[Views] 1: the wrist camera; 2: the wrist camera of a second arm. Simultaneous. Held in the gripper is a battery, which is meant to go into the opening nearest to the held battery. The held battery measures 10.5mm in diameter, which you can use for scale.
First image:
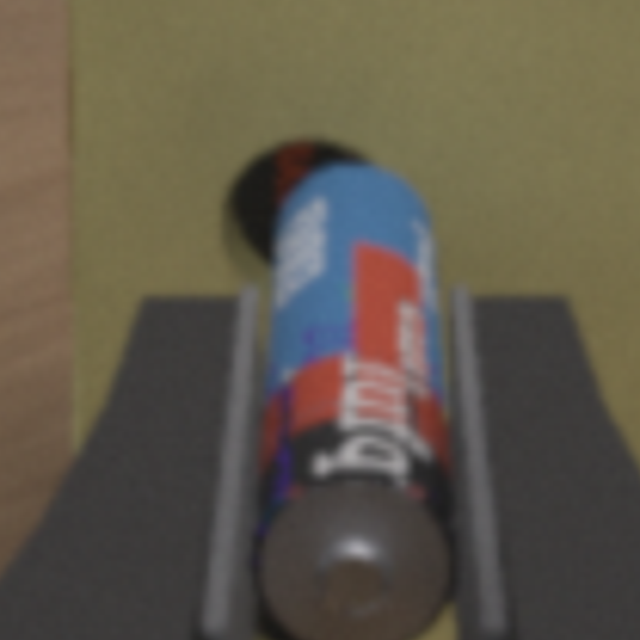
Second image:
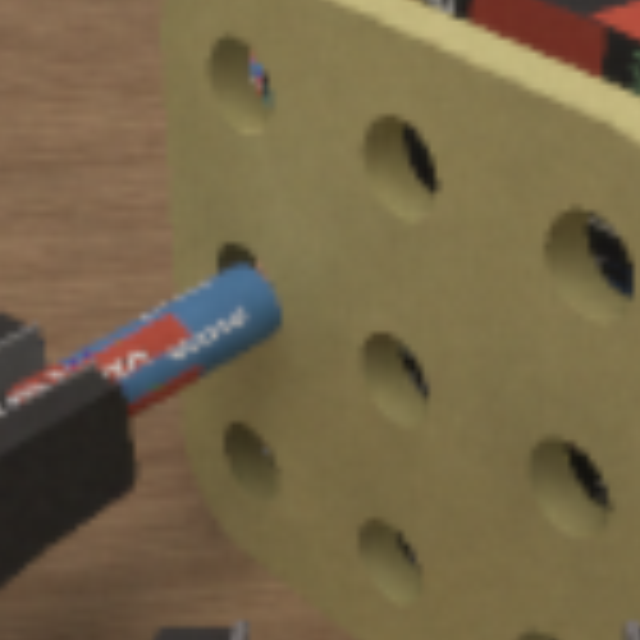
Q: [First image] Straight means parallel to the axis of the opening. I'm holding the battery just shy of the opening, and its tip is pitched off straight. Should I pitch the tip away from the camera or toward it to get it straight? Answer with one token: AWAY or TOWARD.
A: AWAY
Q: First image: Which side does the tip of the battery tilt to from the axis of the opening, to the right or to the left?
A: Left
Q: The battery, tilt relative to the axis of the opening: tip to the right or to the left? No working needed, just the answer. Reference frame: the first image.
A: Left
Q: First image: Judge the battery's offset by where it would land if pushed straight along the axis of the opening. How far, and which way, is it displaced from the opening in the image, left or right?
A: 3.0 mm right
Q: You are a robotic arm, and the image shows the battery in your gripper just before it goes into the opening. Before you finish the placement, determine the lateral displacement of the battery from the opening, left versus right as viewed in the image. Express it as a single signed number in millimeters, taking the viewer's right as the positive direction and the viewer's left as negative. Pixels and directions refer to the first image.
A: +3.0 mm
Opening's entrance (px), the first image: (311, 227)
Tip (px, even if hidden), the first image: (354, 235)
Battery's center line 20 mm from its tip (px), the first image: (354, 361)
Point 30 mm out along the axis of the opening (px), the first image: (269, 393)
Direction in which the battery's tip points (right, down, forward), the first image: [0.00, -0.25, 0.97]
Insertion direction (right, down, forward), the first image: [0.06, -0.18, 0.98]
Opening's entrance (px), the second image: (245, 287)
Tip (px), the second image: (256, 299)
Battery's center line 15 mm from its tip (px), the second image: (169, 349)
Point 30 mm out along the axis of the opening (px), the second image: (54, 368)
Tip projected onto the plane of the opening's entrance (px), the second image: (259, 298)
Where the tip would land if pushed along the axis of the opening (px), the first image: (355, 232)
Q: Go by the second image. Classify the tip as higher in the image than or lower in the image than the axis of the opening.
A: Lower
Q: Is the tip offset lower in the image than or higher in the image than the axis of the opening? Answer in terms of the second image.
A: Lower
